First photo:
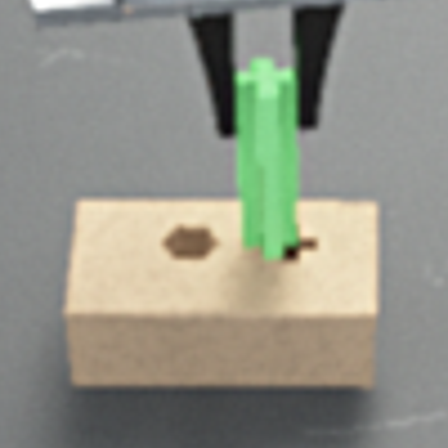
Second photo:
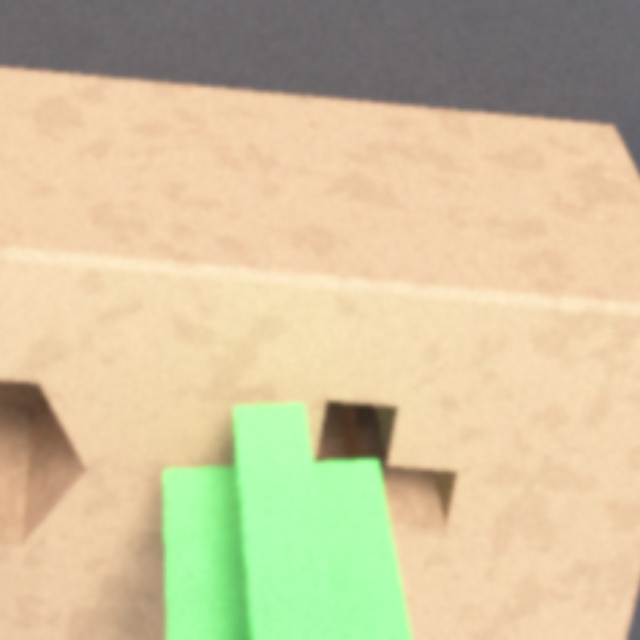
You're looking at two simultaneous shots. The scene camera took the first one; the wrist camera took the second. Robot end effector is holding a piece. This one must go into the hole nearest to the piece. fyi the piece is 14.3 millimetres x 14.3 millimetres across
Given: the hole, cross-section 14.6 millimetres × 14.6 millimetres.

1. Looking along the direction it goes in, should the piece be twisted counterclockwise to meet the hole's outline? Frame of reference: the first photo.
No.
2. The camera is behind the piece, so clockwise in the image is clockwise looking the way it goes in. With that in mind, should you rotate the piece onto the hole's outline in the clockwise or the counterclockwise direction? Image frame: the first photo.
Rotate it in the clockwise direction.
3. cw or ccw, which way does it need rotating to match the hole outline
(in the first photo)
cw
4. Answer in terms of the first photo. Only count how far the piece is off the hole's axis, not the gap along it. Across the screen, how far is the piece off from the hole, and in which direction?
5.2 mm to the left
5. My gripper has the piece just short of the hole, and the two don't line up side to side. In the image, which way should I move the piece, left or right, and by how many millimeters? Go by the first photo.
Right, 5.2 mm
